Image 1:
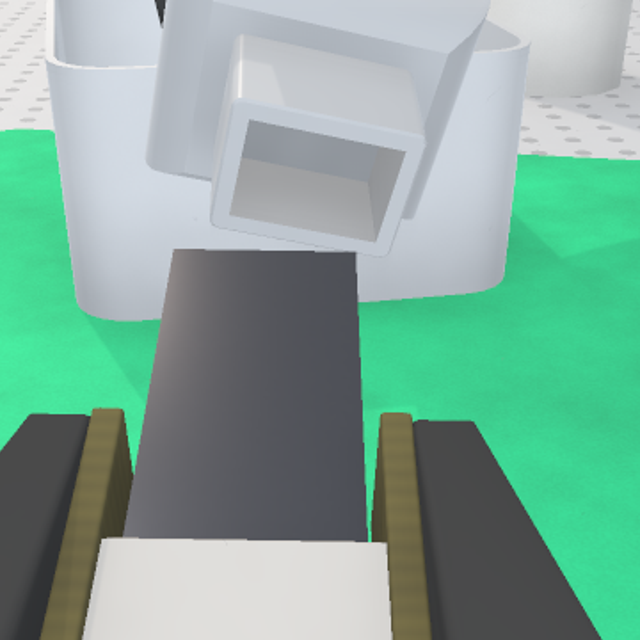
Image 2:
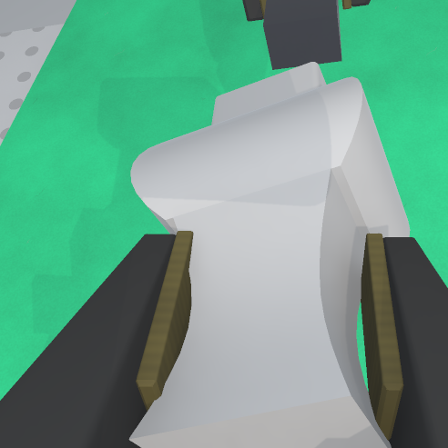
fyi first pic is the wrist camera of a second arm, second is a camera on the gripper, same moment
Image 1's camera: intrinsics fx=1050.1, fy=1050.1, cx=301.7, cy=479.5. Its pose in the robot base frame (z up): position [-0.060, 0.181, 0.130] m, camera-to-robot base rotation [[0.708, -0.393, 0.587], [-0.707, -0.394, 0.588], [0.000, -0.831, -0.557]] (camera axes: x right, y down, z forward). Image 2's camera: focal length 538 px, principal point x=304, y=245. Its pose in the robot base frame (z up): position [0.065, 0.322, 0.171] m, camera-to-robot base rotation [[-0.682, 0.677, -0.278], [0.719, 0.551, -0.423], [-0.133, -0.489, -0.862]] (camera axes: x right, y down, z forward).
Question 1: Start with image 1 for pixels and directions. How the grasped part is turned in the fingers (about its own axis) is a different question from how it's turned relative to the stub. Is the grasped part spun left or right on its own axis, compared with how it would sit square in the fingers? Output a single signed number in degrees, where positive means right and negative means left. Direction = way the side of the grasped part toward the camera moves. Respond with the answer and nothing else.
21

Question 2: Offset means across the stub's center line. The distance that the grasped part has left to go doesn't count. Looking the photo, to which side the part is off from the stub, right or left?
Right

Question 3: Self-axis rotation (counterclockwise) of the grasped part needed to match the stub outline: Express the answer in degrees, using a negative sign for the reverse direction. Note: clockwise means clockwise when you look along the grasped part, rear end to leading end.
-13

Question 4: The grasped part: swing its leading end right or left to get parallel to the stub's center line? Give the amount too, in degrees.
left, 2°

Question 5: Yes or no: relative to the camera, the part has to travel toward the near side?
Yes

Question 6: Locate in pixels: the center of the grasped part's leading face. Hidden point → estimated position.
x=315, y=184

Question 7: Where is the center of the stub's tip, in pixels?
x=265, y=300

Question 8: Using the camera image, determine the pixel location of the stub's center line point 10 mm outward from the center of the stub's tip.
x=269, y=240

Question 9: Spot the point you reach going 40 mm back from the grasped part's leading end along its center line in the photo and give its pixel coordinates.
x=305, y=26

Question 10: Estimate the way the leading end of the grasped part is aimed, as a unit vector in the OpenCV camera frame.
[0.03, 0.72, -0.69]

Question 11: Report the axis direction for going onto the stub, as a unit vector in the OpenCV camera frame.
[-0.01, 0.71, -0.70]

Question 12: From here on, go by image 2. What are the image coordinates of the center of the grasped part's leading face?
x=280, y=111

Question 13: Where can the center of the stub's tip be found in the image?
x=303, y=43

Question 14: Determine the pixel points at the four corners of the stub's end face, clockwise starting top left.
x=262, y=25, x=337, y=15, x=342, y=61, x=272, y=69

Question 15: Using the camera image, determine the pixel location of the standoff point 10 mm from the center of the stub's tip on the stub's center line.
x=302, y=67

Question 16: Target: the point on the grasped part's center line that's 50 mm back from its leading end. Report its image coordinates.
x=277, y=324

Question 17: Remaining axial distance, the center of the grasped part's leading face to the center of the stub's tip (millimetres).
23.1 mm

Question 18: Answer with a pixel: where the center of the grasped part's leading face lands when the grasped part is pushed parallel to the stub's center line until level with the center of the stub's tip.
x=284, y=51

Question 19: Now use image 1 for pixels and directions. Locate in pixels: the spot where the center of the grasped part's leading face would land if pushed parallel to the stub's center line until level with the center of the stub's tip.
x=314, y=312

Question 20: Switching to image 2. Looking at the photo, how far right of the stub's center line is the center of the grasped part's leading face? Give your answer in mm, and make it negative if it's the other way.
-4.2

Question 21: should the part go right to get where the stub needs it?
yes
